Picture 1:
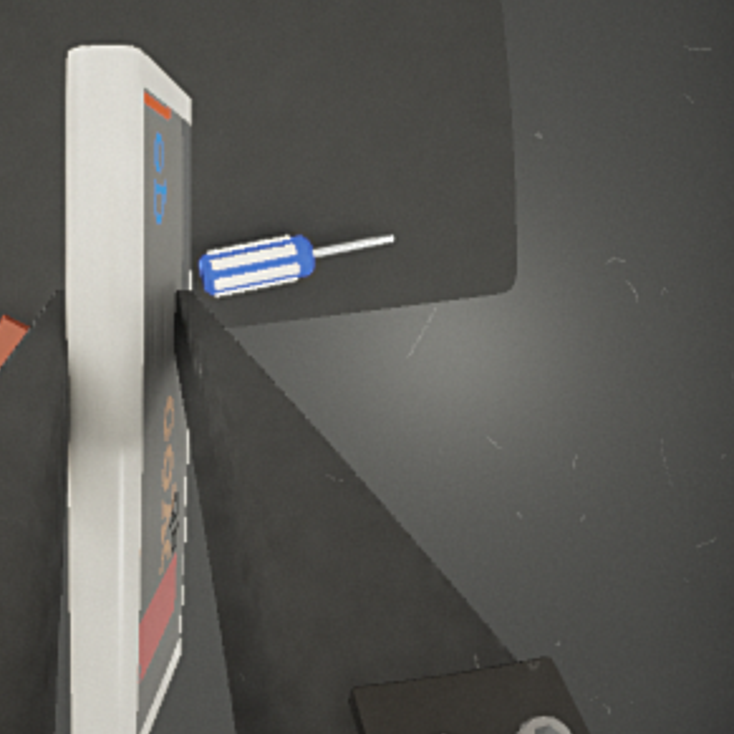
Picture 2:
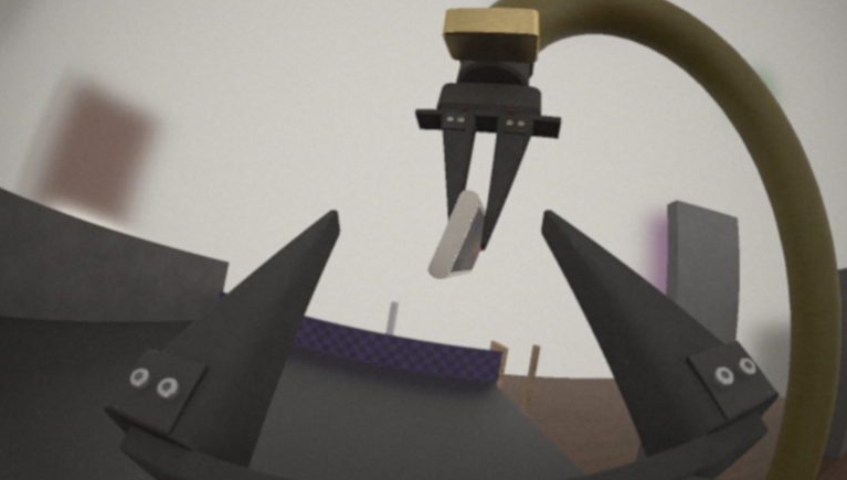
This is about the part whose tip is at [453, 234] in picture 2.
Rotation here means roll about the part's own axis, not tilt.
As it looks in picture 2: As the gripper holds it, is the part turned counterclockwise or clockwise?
clockwise

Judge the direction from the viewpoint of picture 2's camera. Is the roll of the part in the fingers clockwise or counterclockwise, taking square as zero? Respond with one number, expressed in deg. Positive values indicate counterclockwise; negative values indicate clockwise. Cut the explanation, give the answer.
-17

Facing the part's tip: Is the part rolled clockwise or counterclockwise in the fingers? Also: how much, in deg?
clockwise, 17°

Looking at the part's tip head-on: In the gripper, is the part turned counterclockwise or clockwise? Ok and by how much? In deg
clockwise, 17°
